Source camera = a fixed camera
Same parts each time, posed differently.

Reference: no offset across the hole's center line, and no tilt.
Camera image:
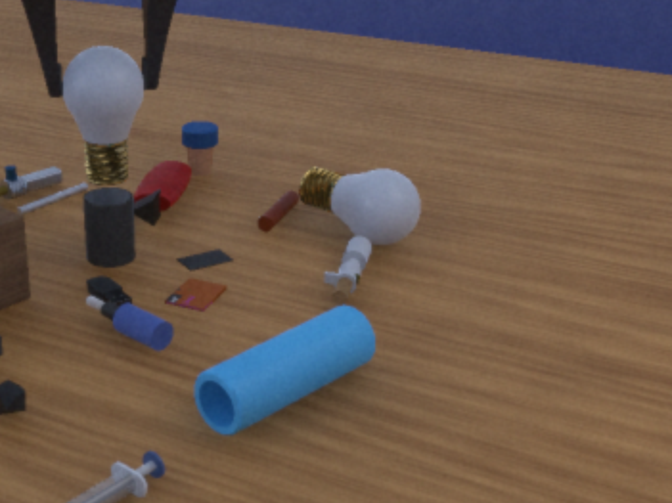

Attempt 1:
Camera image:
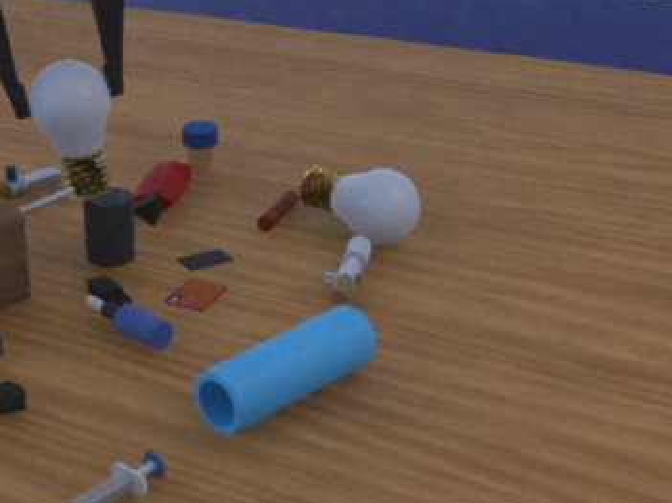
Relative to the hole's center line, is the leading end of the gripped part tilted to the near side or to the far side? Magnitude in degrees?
Near side, 6 degrees
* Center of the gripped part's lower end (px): (91, 193)
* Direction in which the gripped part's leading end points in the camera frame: [0.20, 0.91, 0.37]
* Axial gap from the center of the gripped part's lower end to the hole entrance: 4.9 mm

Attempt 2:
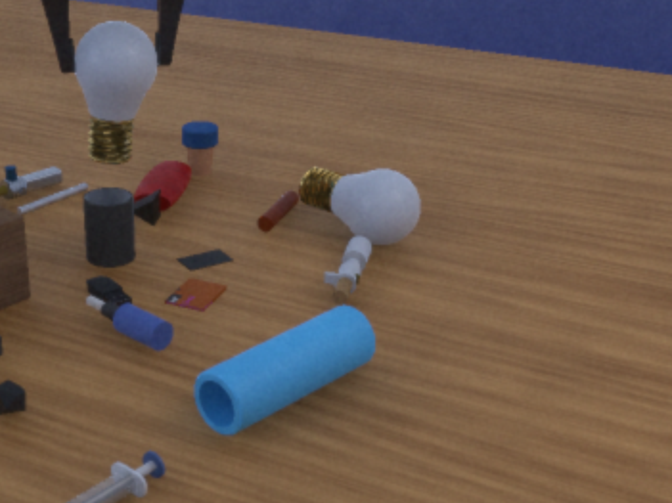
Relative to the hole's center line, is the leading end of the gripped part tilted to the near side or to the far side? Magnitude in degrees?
Near side, 2 degrees
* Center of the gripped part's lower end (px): (109, 157)
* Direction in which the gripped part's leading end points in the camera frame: [-0.09, 0.90, 0.43]
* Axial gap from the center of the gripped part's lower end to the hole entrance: 27.0 mm

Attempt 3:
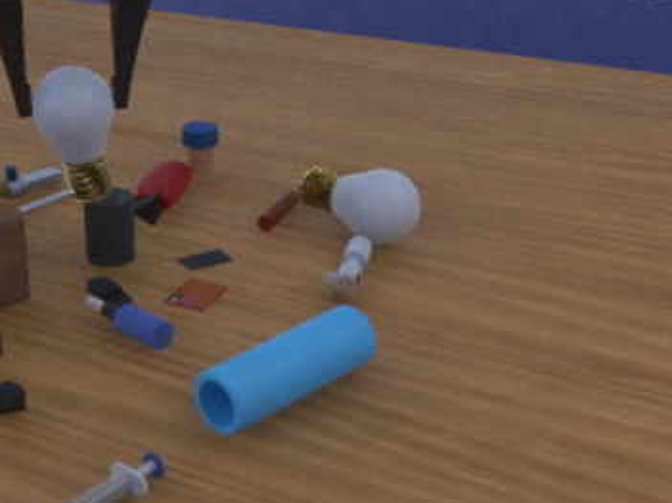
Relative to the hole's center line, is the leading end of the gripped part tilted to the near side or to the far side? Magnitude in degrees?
Far side, 2 degrees
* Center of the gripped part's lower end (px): (92, 194)
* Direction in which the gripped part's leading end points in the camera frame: [0.17, 0.85, 0.49]
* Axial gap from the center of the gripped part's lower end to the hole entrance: 2.0 mm

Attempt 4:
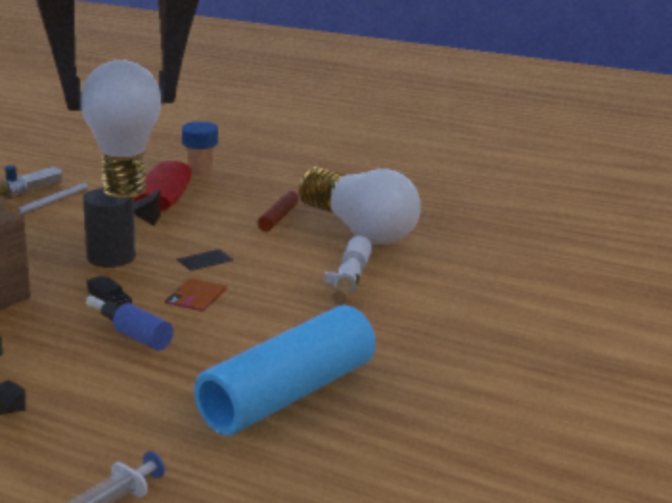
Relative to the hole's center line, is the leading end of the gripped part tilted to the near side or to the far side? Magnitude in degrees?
0 degrees
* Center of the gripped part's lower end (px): (124, 190)
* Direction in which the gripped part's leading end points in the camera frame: [0.01, 0.89, 0.46]
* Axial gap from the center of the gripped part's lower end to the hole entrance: 2.2 mm

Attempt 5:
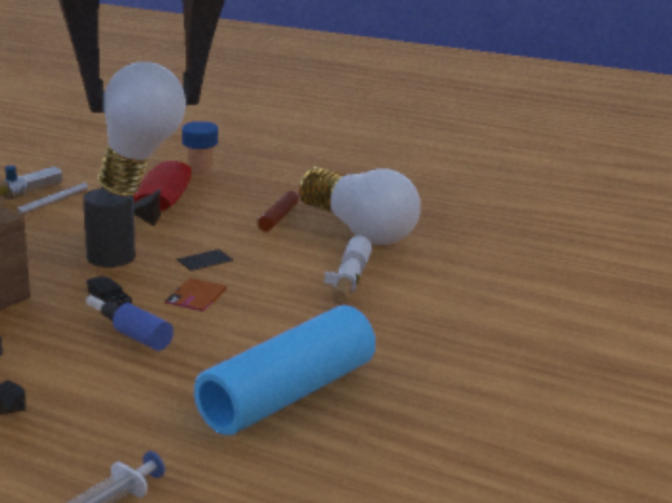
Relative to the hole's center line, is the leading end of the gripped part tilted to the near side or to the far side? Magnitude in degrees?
Far side, 9 degrees
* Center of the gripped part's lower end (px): (117, 184)
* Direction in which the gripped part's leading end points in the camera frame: [-0.31, 0.78, 0.55]
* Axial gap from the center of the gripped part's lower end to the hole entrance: 7.5 mm
